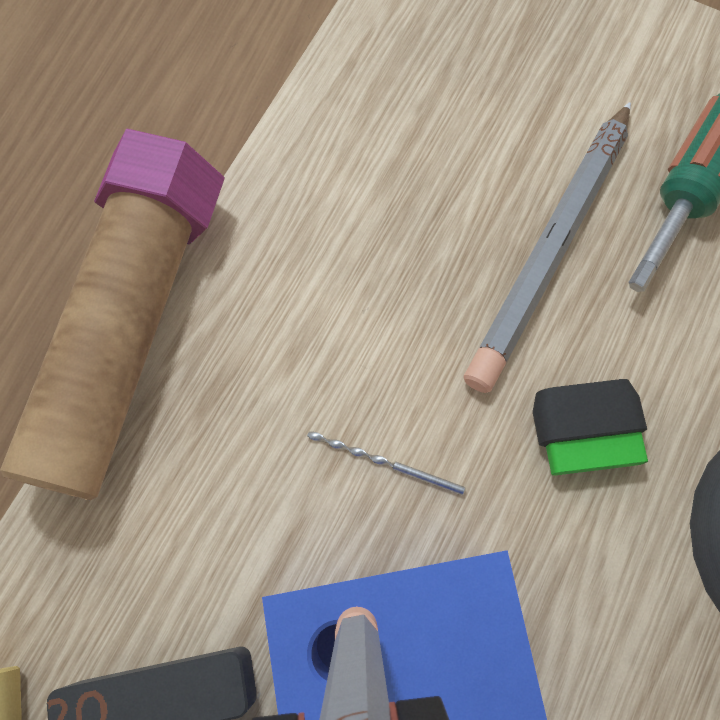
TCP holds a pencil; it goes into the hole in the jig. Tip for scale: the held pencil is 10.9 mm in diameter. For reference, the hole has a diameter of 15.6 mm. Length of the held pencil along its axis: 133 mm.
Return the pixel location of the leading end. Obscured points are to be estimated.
(356, 627)

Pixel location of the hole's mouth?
(339, 653)

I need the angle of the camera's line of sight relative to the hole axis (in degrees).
5°

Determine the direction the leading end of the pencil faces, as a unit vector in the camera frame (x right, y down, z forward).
[0.00, 0.20, 0.98]

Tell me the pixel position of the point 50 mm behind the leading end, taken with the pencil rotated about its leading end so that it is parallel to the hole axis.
(357, 641)

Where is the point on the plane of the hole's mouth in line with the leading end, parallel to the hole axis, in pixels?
(356, 625)

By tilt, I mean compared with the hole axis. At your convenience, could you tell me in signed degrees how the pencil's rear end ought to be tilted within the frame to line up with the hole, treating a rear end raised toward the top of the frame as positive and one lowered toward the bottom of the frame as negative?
+5°

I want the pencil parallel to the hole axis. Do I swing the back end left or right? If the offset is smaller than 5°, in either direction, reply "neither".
neither

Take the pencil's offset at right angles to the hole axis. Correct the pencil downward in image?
Yes

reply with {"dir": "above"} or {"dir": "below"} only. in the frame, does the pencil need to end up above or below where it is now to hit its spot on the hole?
{"dir": "below"}
